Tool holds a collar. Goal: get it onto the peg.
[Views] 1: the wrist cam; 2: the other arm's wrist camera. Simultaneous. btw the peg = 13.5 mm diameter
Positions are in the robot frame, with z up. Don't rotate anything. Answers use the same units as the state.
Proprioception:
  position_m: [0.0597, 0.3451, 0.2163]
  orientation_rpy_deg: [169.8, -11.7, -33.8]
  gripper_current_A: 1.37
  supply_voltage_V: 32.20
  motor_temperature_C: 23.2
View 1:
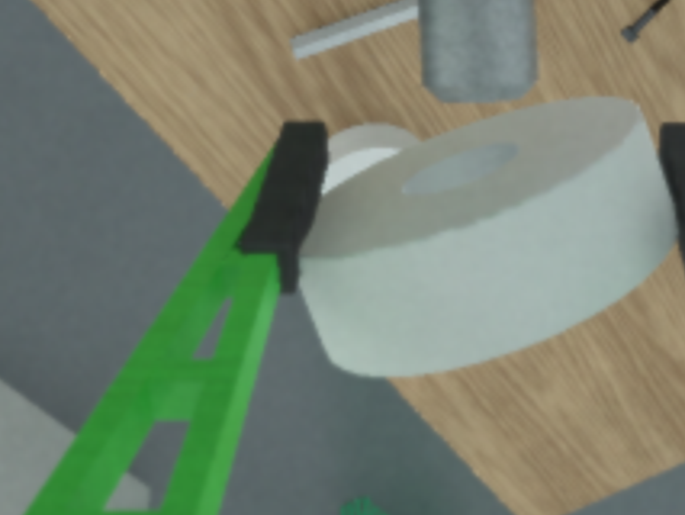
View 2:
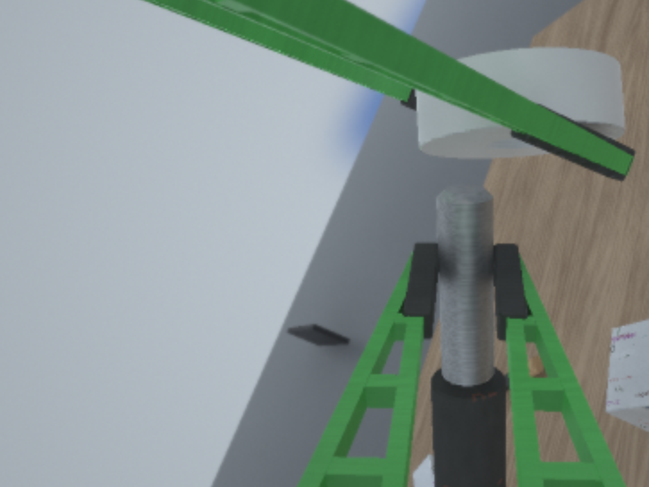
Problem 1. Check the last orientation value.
[169.8, -11.7, -33.8]
